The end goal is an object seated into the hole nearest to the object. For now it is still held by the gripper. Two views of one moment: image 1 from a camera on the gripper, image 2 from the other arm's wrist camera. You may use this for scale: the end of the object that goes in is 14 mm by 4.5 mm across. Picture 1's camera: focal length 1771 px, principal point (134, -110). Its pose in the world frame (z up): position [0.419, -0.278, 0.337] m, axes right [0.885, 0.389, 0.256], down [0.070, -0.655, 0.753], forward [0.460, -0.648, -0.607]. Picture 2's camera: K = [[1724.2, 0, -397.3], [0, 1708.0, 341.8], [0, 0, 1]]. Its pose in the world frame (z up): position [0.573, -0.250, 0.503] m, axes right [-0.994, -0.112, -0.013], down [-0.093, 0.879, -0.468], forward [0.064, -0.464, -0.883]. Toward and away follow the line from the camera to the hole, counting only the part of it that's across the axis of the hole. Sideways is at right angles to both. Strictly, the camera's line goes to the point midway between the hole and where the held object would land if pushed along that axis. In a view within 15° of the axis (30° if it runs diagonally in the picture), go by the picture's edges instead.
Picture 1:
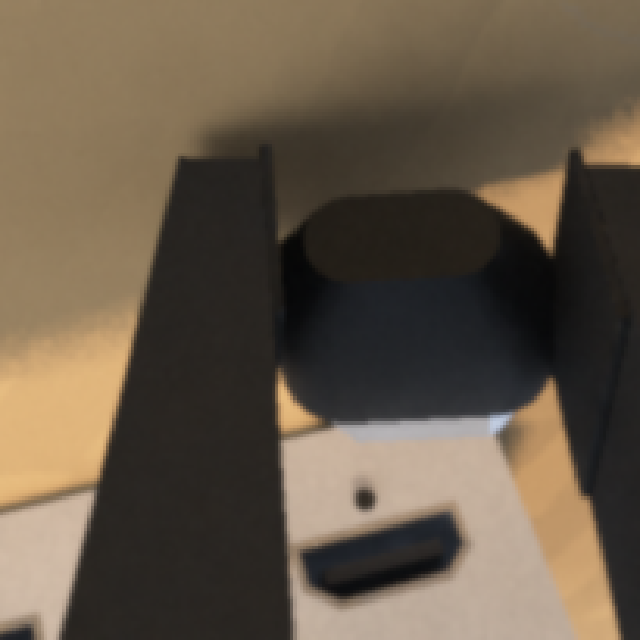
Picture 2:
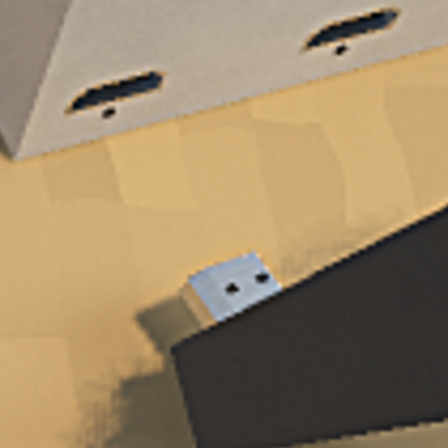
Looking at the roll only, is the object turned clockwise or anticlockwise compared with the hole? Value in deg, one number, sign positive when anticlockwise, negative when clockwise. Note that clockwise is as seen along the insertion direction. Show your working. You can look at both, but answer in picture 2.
Across its tip, its midline runs from (211, 275) to (229, 258)
Matched to the hole, that would run from (214, 274) to (225, 260)
So it's rolled about 16° clockwise
So: -16

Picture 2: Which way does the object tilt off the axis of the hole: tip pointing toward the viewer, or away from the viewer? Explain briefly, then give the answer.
If it were straight, the object would be seen about 69° from end-on
It's seen about 77° from end-on
Its tail end leans 77 - 69 = 8° away from the viewer, so its tip points toward the viewer
So: Toward

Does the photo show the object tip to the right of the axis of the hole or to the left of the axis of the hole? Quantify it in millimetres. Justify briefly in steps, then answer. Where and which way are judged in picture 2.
Tip at (220, 267), hole at (117, 90)
Gap along the axis ≈ 32.5 mm
Pushed straight in, it lands at (121, 90)
Its miss has a component of 3.3 px to the right
Scale that way ≈ 7.02 px/mm
Offset = 3.3 / 7.02 = 0.5 mm
So: Right, 0.5 mm

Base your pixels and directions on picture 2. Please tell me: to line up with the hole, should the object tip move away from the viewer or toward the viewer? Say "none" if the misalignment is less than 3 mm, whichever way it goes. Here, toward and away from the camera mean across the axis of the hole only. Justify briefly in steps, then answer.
Picture 2: tip at (220, 267), hole at (117, 90)
Picture 1: tip at (421, 412), hole at (384, 558)
Let g be the gap along the axis, d the offset away from picture 2's camera, and s the offset to the right in picture 2
s ≈ 0.5 mm
In picture 2 it looks 29.1 mm out along the axis: 0.89 g + 0.46 d = 29.1
In picture 1 it looks -0.8 mm across the axis (right is positive): -0.92 d - 0.39 s = -0.8
Solving: g = 32.4 mm, d = 0.7 mm
So: none

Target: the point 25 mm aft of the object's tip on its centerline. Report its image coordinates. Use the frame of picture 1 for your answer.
(403, 250)

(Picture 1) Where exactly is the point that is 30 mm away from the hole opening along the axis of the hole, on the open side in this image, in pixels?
(428, 427)

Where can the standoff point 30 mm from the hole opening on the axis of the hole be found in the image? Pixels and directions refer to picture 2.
(208, 253)

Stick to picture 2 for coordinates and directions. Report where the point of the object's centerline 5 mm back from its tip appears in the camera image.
(240, 295)

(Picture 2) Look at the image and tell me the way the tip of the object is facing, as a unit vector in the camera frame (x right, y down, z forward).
[-0.44, -0.82, 0.36]

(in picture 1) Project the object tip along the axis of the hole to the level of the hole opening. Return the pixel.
(375, 556)

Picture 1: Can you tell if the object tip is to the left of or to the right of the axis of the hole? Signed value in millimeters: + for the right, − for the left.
-0.8
